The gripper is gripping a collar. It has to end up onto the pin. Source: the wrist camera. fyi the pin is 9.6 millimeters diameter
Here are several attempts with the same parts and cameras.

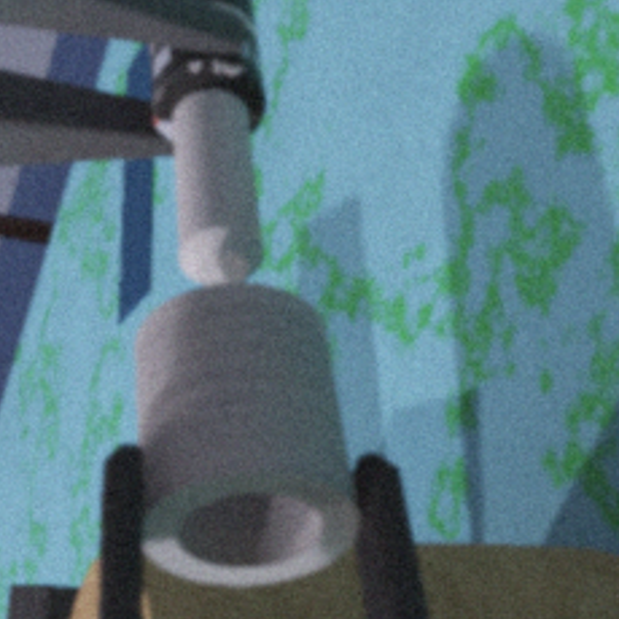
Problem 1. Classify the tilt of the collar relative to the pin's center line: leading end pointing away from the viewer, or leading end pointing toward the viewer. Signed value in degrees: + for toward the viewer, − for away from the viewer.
2.6
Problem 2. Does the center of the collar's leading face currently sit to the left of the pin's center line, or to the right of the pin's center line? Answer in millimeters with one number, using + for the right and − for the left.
0.2

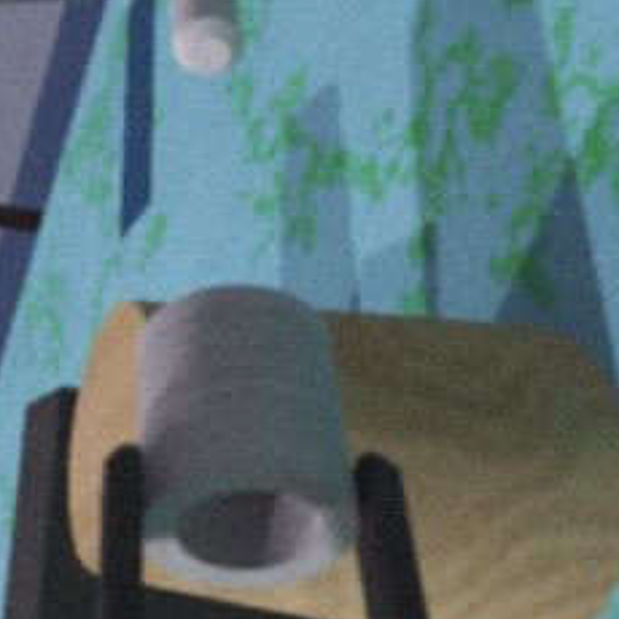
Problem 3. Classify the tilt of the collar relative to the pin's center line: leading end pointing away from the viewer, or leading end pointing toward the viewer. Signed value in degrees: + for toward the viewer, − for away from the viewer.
0.0
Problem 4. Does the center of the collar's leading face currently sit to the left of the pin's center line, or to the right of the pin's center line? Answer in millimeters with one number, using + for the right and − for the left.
0.0

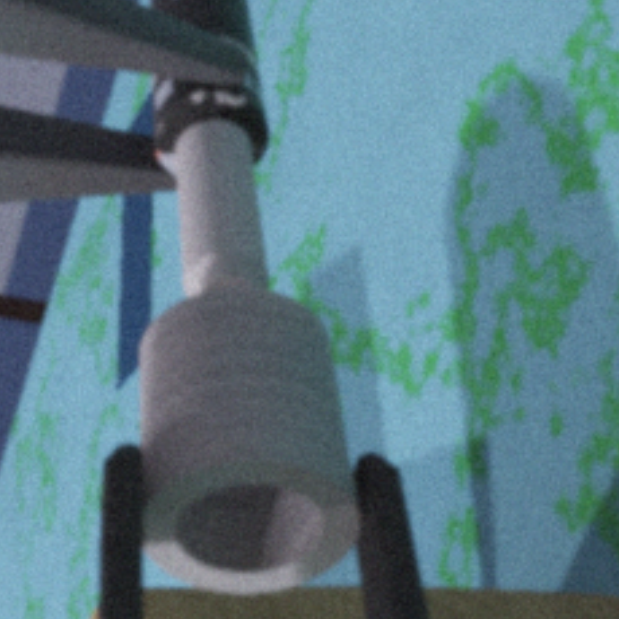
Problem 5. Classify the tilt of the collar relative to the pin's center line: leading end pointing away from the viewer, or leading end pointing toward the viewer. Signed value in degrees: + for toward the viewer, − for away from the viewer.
0.4
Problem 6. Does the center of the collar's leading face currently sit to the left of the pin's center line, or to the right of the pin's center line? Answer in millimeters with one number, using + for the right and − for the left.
0.1

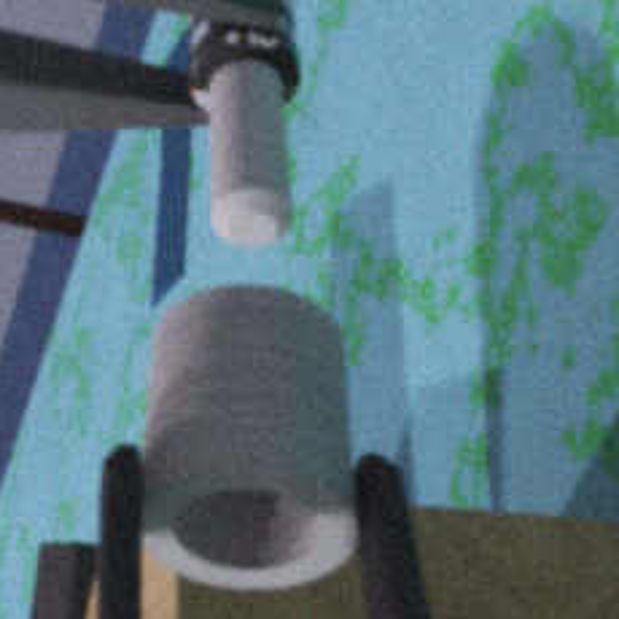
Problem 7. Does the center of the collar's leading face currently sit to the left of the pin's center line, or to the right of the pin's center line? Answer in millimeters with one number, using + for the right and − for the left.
-1.1

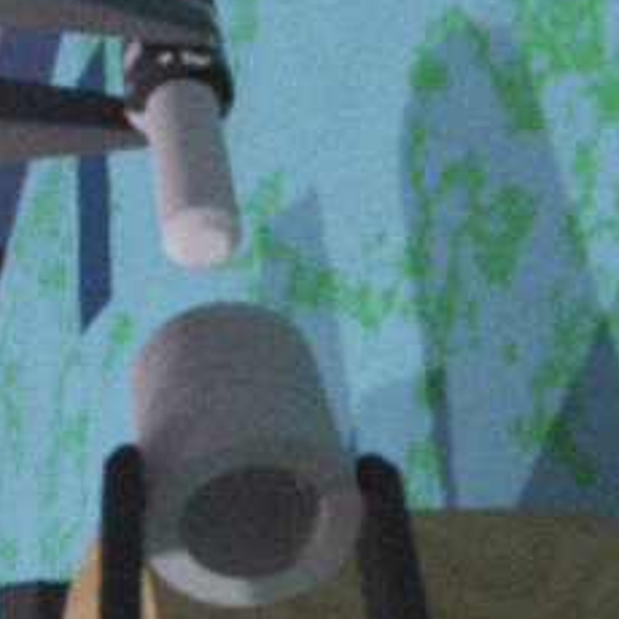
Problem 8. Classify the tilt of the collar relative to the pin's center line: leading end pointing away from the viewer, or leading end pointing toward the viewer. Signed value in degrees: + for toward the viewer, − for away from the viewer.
-13.8
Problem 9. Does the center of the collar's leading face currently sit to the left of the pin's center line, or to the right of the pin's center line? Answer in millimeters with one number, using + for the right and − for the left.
-0.4

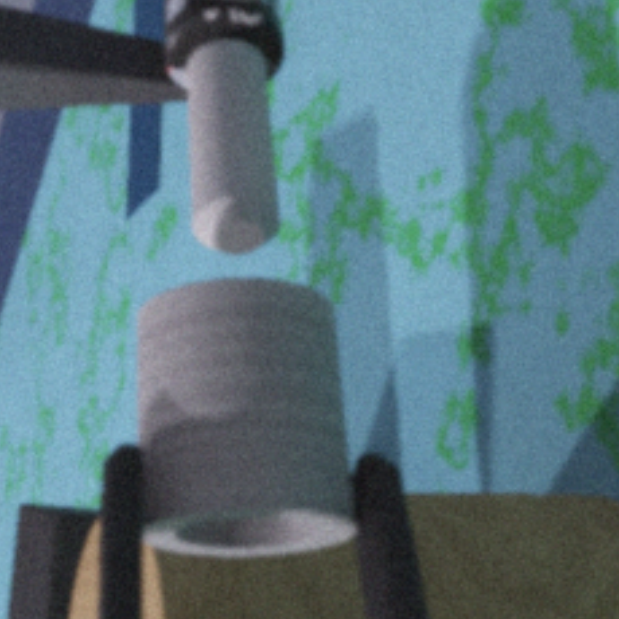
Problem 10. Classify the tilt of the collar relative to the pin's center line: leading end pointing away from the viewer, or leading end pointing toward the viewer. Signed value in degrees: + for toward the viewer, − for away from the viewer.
13.2
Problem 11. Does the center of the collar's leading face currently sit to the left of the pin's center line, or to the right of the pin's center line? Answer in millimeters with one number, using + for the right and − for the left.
-0.8

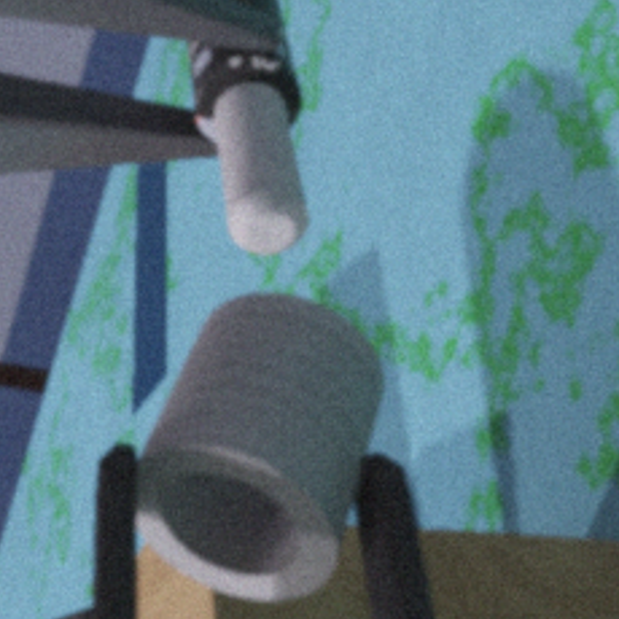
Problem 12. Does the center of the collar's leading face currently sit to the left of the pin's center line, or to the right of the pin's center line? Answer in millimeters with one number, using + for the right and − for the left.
-0.4

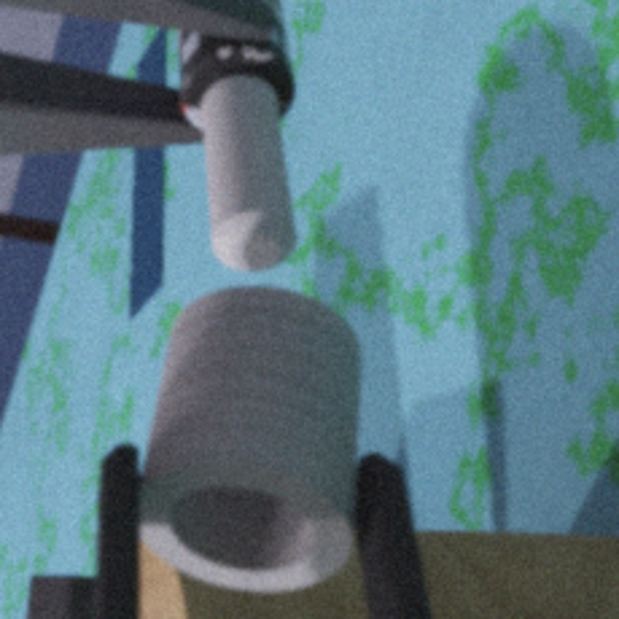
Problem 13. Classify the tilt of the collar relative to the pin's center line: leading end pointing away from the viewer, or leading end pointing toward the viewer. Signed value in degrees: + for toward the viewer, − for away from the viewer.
-1.9
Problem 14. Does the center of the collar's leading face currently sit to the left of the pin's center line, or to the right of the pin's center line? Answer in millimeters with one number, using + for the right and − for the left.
-0.2
